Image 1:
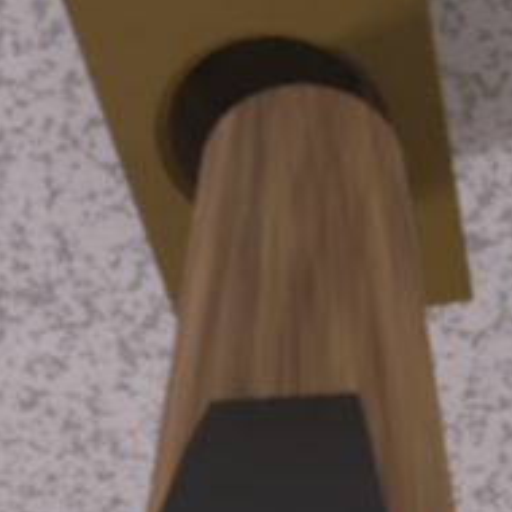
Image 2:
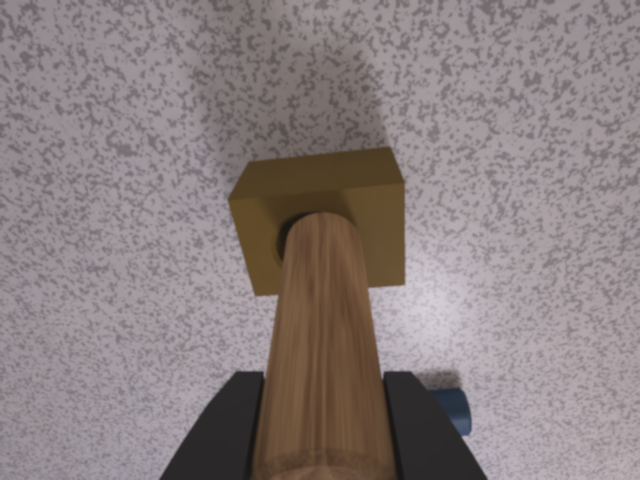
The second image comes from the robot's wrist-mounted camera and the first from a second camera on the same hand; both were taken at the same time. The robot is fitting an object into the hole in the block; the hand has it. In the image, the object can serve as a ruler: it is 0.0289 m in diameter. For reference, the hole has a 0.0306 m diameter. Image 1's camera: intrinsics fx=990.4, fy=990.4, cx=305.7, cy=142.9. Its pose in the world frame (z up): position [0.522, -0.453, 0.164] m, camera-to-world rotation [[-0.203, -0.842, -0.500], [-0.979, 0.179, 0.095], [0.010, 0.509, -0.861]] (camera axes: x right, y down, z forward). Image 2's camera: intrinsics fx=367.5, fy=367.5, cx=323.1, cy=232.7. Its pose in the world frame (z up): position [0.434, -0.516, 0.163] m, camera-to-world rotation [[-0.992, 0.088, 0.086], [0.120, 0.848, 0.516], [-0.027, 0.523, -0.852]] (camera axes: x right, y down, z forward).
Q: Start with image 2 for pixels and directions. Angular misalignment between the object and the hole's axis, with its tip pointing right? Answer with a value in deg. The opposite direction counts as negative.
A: -2

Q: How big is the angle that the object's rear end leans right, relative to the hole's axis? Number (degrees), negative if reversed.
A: 2

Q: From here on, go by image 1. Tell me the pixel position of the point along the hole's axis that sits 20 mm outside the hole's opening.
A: [268, 215]

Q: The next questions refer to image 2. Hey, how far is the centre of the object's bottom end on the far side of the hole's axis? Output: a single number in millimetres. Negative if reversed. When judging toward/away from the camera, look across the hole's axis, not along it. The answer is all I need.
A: -4.4

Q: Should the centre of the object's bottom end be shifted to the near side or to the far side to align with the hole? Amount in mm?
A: Far side, 4.4 mm

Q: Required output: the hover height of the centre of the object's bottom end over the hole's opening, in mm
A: 1.4 mm

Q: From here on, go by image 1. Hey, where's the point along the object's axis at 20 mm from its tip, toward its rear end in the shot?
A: [302, 251]

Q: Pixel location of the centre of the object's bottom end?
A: [302, 165]

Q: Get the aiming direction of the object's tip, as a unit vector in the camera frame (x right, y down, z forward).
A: [0.00, -0.53, 0.85]

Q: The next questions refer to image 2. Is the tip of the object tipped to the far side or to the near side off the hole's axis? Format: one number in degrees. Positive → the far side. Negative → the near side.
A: -1

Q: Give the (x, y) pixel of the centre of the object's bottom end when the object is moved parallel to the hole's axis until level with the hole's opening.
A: [323, 240]

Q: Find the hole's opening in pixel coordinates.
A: [312, 248]

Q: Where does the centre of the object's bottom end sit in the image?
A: [323, 242]

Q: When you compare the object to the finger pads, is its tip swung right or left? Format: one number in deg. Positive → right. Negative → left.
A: 0

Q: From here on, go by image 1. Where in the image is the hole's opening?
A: [272, 136]

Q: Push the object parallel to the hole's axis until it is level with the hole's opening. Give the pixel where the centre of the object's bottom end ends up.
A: [302, 160]

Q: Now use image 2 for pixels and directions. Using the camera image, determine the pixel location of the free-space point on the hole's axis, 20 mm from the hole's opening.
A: [309, 280]

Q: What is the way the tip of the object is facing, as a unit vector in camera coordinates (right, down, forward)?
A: [0.00, -0.53, 0.85]

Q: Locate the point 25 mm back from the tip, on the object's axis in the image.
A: [323, 283]

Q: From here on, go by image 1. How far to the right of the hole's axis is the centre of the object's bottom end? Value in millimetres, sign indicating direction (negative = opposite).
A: 4.5

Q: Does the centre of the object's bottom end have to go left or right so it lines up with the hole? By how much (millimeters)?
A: Left, 4.5 mm
